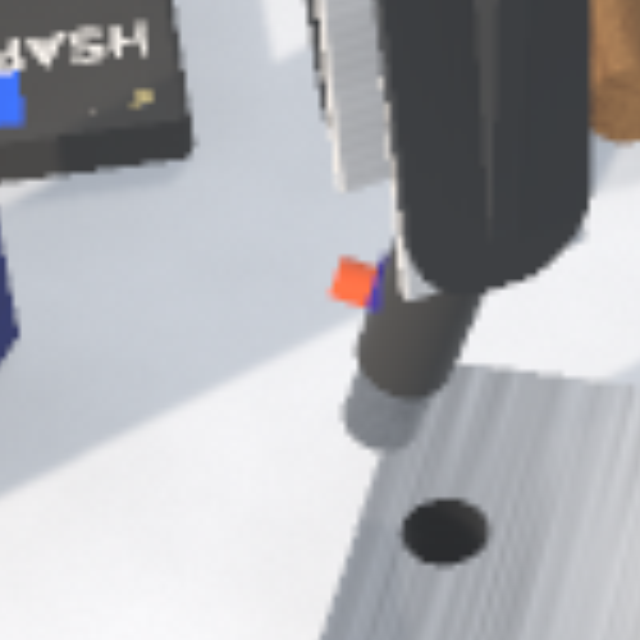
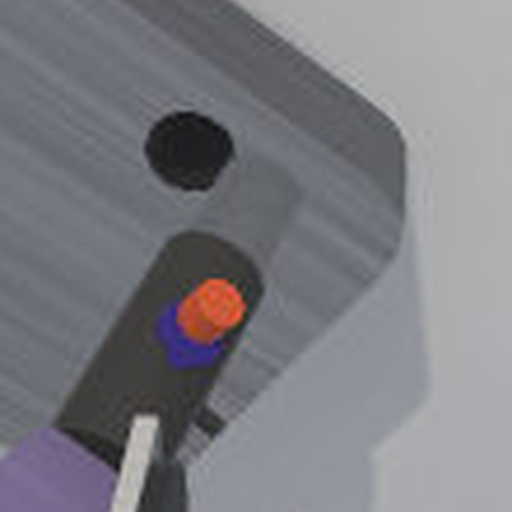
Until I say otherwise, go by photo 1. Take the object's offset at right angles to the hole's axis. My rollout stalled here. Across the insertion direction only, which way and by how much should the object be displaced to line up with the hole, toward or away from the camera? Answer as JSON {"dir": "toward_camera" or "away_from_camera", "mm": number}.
{"dir": "toward_camera", "mm": 8.3}
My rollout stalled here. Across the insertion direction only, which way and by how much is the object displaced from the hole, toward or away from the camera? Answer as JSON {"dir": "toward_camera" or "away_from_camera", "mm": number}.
{"dir": "away_from_camera", "mm": 8.3}
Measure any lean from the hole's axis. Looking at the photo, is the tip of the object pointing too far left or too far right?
It's pointing too far left.
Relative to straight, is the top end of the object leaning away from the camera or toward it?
It leans 12.3 degrees toward the camera.
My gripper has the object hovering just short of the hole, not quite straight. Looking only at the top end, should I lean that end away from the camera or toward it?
Away from the camera.
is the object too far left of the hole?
yes
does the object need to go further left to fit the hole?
no
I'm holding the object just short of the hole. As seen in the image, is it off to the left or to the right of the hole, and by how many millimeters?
To the left, 7.0 mm
